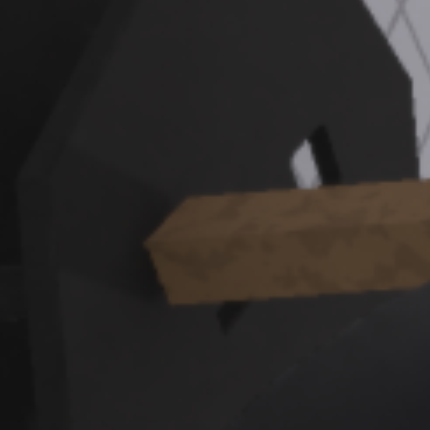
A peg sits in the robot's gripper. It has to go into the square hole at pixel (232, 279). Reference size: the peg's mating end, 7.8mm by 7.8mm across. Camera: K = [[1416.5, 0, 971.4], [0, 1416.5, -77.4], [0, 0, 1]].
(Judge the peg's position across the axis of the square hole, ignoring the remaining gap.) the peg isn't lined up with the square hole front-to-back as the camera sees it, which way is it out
forward, toward the camera
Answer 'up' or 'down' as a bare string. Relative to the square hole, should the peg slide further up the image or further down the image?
down
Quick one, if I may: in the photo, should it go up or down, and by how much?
Down, 3 mm
